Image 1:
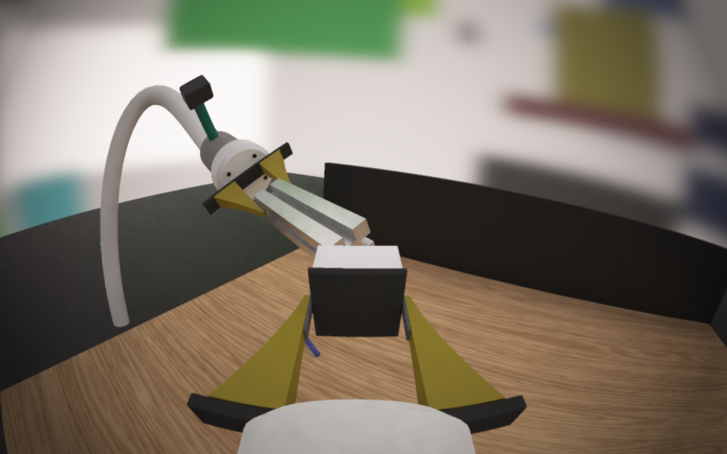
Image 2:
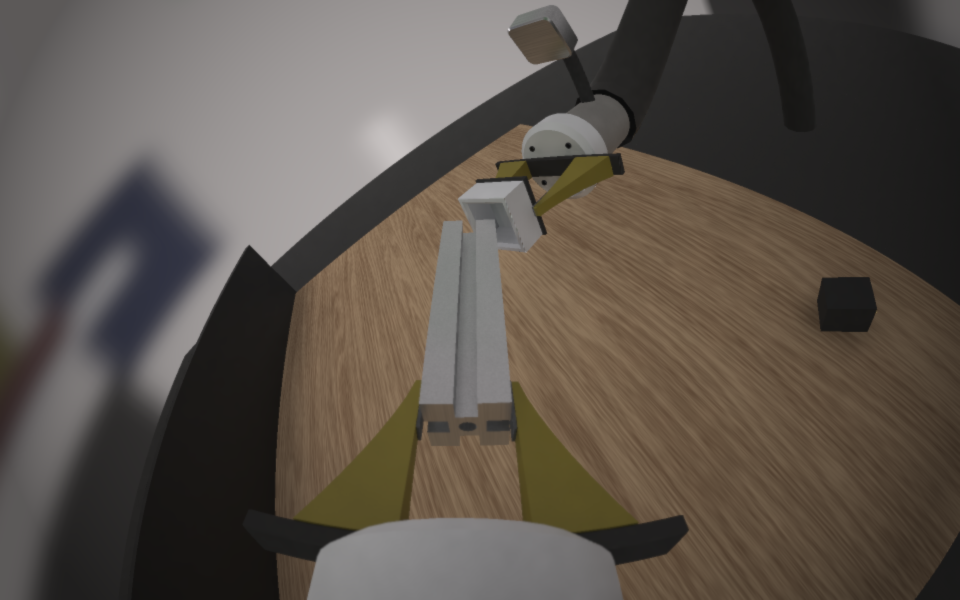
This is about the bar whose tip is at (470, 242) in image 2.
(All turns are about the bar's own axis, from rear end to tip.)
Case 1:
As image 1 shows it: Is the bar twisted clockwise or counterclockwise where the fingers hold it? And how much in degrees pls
clockwise, 4 deg
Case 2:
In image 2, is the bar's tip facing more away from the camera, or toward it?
away
